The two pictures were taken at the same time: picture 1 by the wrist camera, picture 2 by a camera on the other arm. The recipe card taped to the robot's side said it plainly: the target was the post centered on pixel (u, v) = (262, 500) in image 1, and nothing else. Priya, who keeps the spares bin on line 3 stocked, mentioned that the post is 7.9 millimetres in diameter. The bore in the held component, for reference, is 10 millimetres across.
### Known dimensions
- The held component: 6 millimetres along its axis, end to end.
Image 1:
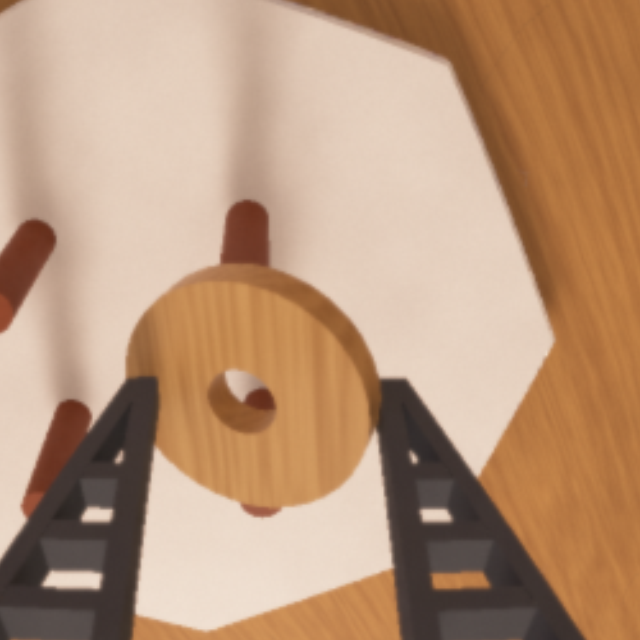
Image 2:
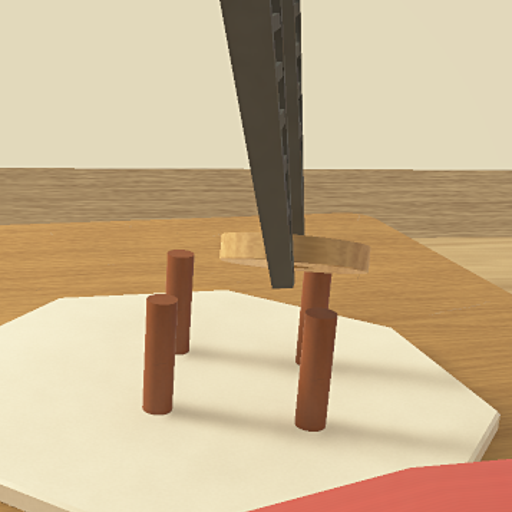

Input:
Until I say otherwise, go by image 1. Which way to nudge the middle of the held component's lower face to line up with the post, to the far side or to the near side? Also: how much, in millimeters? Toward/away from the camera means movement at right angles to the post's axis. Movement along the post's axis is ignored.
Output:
31.6 mm to the far side
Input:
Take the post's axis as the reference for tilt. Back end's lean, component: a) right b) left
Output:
b
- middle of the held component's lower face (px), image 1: x=258, y=380
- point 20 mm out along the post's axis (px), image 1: x=261, y=582
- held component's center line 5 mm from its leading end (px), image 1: x=244, y=398
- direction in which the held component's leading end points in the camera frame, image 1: [0.36, -0.52, 0.77]
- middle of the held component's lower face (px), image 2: x=293, y=266
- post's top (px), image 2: x=162, y=299
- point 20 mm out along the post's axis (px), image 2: x=165, y=222
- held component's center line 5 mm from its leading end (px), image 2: x=295, y=245
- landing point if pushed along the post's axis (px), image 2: x=288, y=313
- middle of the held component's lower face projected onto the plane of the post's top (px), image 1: x=258, y=339
